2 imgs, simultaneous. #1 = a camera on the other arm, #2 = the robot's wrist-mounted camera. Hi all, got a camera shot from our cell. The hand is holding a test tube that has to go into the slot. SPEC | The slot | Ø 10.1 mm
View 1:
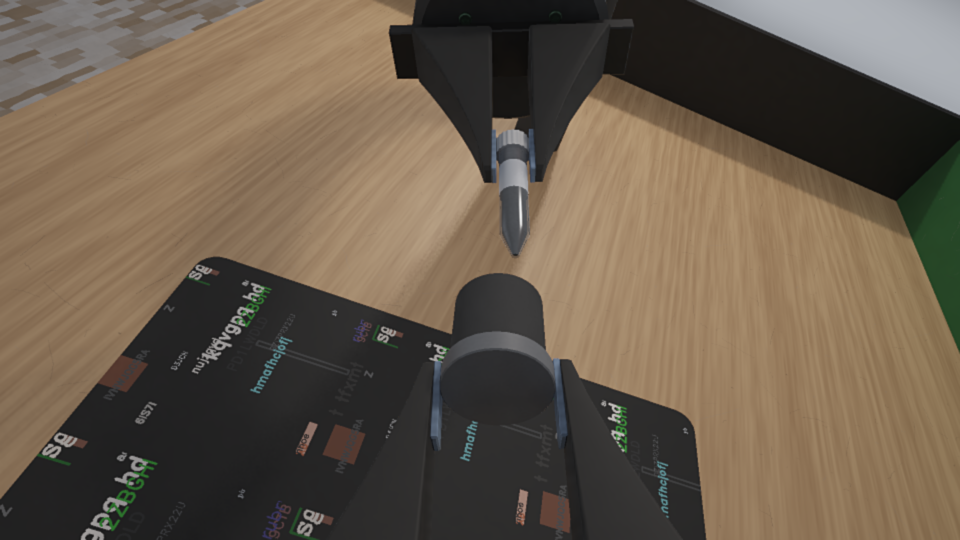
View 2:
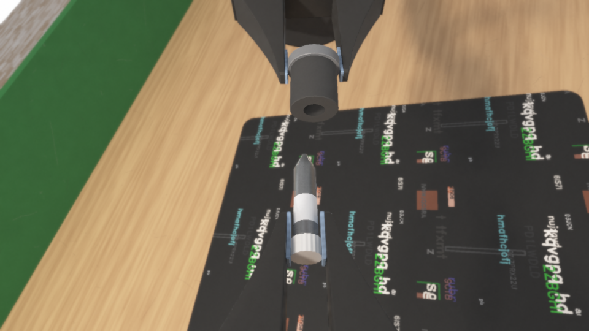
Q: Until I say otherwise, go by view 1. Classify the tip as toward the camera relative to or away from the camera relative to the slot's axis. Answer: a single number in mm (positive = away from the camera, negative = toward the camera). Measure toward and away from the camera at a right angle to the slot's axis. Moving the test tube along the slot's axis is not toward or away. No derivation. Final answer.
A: 0.6

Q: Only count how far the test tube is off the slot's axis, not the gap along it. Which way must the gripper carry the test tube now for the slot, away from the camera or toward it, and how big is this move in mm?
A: Toward the camera, 0.6 mm.

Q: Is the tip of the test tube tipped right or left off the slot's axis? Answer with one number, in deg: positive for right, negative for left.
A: 1

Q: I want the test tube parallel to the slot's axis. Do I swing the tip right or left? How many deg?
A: Left, 1°

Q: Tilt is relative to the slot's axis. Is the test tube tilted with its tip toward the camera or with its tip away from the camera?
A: It's tilted 17° with its tip away from the camera.

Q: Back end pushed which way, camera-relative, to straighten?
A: Away from the camera.
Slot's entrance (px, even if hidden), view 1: [498, 306]
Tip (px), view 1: [515, 256]
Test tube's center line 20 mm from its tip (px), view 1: [514, 205]
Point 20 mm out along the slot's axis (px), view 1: [499, 260]
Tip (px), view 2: [304, 155]
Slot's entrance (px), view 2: [314, 110]
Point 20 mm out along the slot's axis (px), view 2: [314, 148]
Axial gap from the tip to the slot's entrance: 23.0 mm
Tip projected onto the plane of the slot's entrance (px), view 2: [304, 111]
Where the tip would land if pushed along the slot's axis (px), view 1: [516, 308]
